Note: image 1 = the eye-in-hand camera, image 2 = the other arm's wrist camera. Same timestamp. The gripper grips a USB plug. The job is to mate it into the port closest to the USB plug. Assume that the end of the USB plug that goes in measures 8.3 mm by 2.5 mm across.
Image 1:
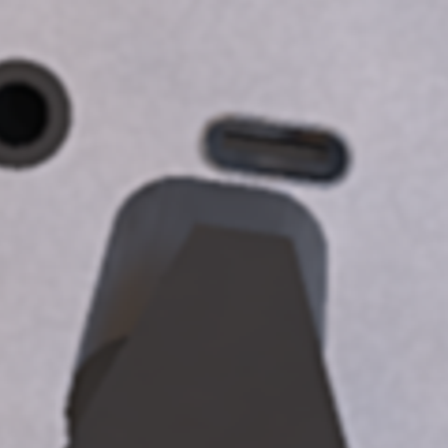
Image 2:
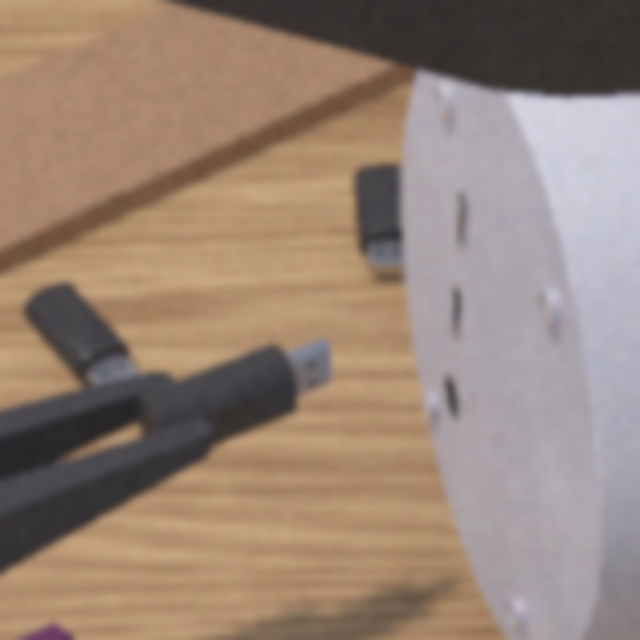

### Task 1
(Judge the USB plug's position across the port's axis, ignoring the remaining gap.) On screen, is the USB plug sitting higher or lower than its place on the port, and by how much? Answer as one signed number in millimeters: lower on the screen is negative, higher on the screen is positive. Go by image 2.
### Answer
-3 mm
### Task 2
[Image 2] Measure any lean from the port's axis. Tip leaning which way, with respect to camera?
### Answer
Away from the camera.
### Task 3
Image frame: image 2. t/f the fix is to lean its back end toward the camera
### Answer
false
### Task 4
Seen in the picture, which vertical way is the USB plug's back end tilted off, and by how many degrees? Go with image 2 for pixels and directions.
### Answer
Down, 11°
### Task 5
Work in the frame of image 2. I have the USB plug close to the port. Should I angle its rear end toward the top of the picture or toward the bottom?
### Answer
Top
